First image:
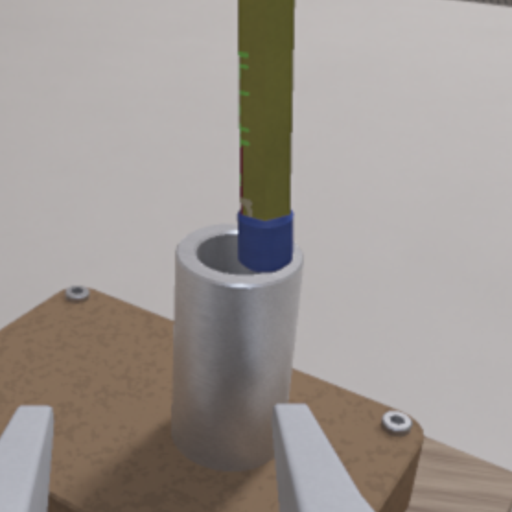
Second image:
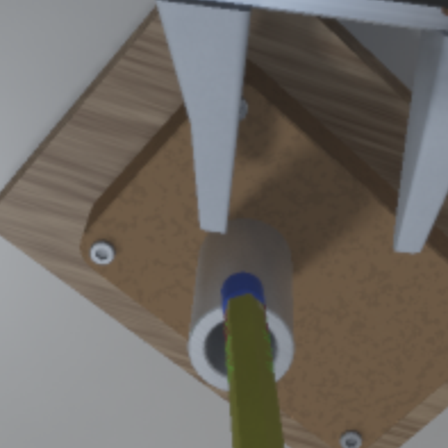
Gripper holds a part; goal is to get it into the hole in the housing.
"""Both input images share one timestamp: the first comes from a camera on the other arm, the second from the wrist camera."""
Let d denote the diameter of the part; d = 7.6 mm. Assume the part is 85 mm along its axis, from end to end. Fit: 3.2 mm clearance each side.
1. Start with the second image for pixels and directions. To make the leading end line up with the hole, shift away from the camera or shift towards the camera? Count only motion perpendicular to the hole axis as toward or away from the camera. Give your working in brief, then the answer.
The second image: leading end at (241, 288), hole at (241, 349)
The first image: leading end at (265, 263), hole at (239, 251)
Let g be the gap along the axis, d the offset away from the second image's camera, and s the offset to the right in the second image
s ≈ -0.4 mm
In the second image it looks -11.0 mm out along the axis: 0.53 g + 0.85 d = -11.0
In the first image it looks -1.3 mm out along the axis: 0.87 g + 0.48 d - 0.09 s = -1.3
Solving: g = 8.5 mm, d = -18.3 mm
Answer: Away
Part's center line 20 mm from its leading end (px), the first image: (265, 126)
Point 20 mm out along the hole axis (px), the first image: (247, 134)
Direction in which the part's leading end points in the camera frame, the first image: [0.05, 0.85, 0.52]
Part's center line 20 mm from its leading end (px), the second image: (247, 346)
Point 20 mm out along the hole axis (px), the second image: (238, 408)
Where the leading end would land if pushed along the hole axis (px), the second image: (242, 267)
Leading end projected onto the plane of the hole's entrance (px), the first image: (260, 313)
